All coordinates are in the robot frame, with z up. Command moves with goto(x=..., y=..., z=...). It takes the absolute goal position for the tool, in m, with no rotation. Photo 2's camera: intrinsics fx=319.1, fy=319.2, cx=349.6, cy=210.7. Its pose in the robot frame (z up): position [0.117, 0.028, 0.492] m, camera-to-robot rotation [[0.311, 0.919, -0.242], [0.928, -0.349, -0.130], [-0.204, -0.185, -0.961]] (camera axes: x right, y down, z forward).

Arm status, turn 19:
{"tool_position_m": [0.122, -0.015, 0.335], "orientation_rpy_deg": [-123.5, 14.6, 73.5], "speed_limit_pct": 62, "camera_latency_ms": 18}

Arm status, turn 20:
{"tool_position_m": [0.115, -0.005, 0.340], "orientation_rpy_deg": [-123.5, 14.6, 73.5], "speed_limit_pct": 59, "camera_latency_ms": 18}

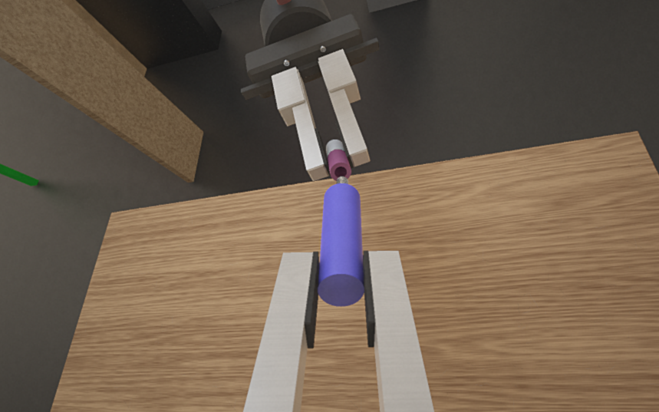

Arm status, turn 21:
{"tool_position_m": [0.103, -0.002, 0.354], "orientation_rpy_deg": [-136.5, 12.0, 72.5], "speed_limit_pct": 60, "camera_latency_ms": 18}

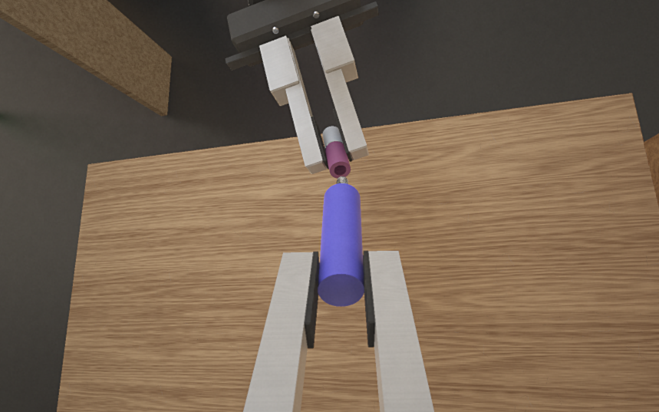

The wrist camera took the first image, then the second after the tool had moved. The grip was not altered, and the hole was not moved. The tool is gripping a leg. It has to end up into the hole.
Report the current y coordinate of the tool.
-0.002

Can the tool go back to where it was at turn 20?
goto(x=0.115, y=-0.005, z=0.340)

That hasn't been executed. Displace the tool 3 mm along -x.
goto(x=0.100, y=-0.002, z=0.354)
